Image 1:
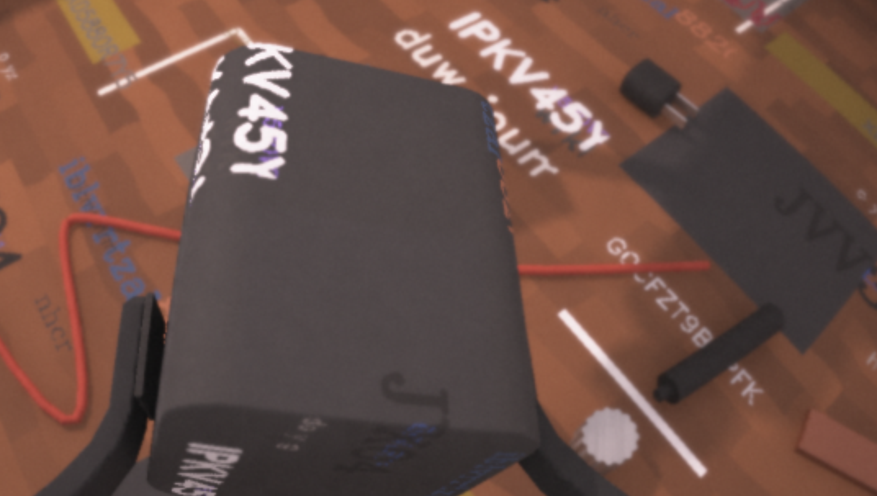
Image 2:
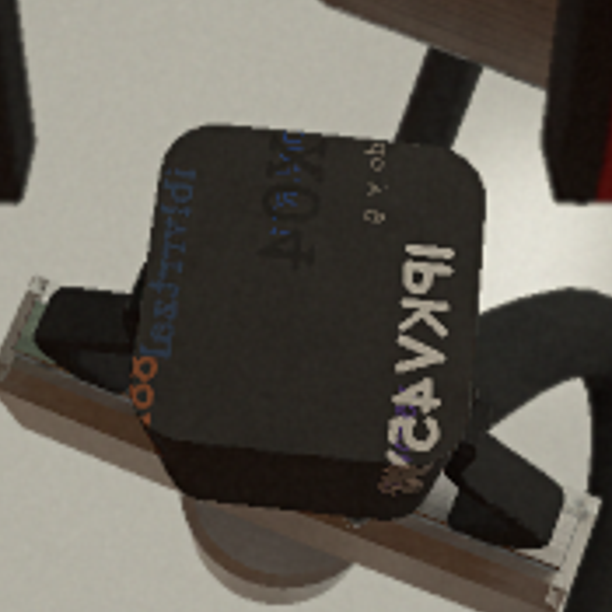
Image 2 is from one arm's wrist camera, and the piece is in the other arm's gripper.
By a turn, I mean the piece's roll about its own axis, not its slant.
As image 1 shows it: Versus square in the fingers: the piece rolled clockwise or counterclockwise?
Clockwise
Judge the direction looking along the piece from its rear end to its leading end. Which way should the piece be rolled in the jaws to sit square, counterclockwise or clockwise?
Counterclockwise
